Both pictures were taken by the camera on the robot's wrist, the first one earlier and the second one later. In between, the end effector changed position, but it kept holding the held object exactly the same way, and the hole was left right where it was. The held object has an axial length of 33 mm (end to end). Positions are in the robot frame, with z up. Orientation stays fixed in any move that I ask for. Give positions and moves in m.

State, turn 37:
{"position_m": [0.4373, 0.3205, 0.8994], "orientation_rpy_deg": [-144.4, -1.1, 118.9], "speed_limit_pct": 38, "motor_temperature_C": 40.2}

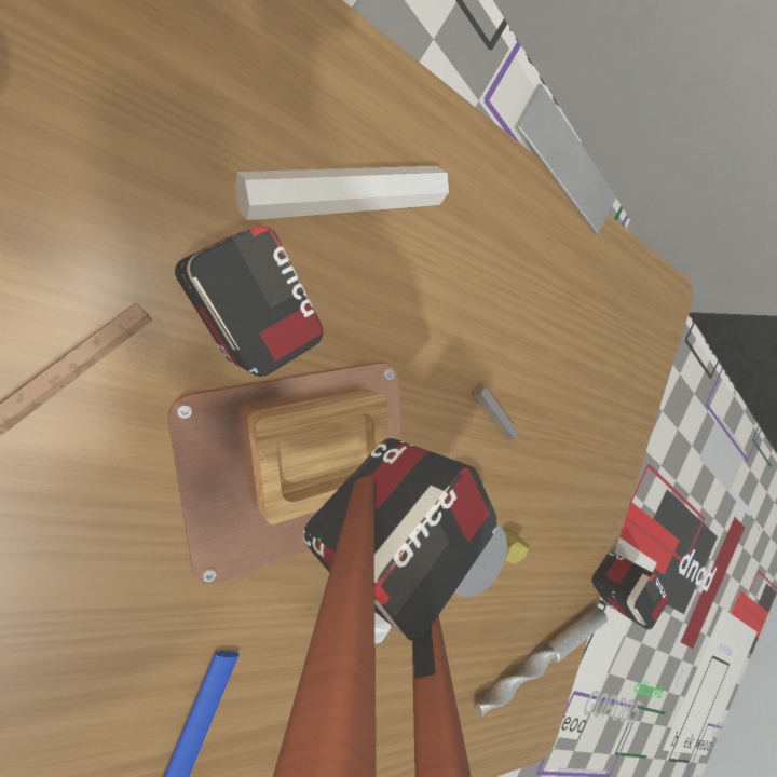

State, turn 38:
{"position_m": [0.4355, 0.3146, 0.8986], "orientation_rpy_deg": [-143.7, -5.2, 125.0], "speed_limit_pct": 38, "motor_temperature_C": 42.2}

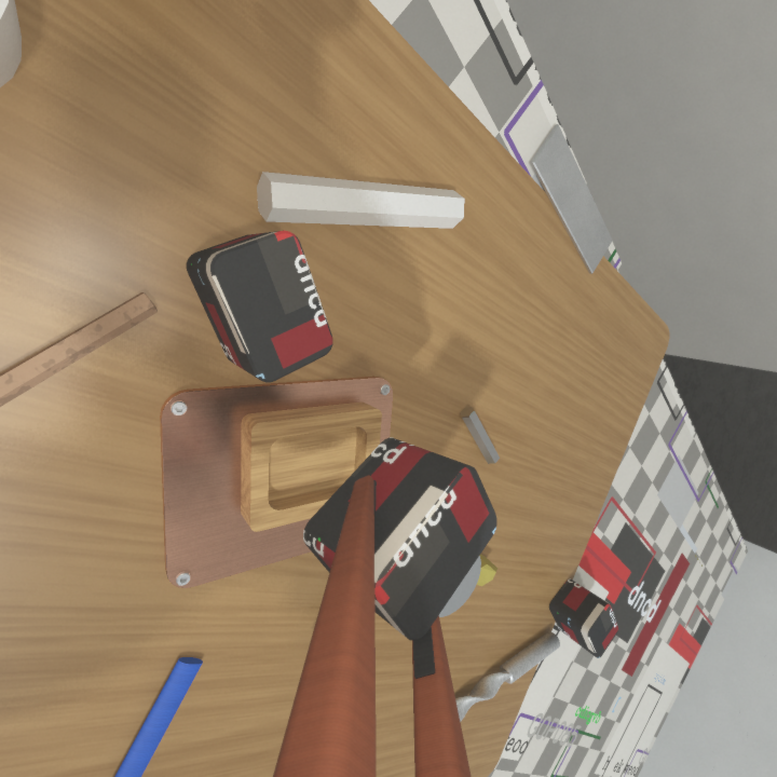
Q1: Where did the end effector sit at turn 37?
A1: [0.4373, 0.3205, 0.8994]
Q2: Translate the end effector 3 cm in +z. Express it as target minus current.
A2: [0.0000, 0.0000, 0.0300]
